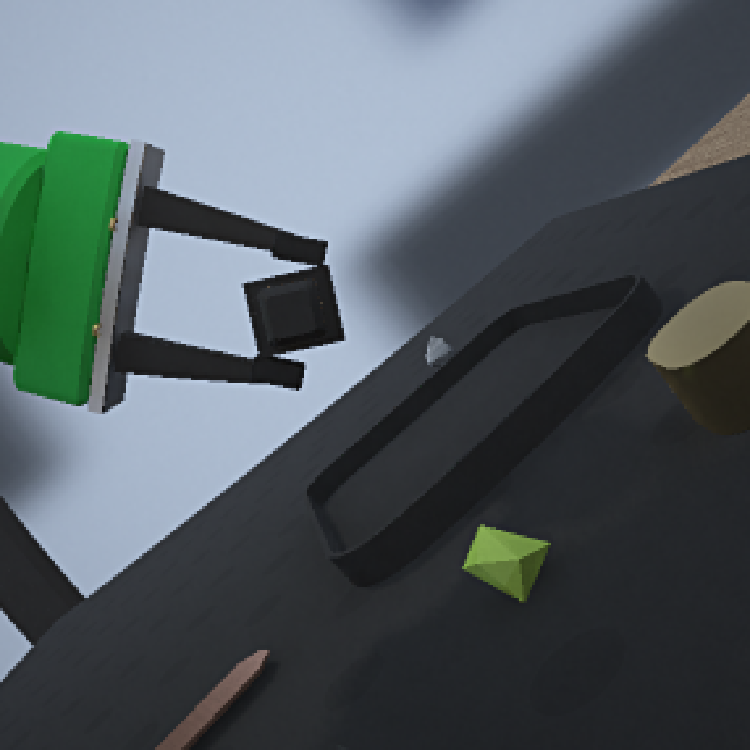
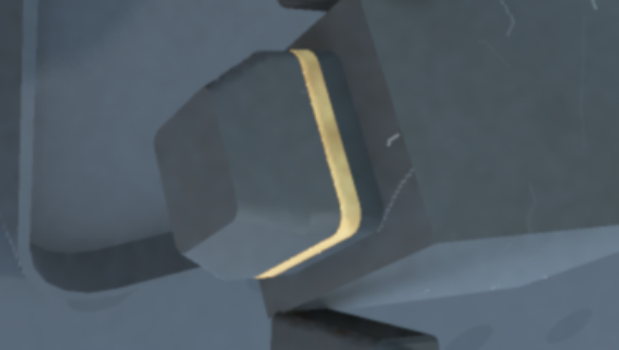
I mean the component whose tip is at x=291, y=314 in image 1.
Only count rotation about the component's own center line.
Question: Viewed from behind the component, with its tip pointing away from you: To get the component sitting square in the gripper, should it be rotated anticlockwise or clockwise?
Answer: anticlockwise
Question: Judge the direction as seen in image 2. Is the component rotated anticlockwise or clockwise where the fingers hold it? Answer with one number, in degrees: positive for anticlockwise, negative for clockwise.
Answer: 23
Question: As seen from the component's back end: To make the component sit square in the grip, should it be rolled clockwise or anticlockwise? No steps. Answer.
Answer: anticlockwise
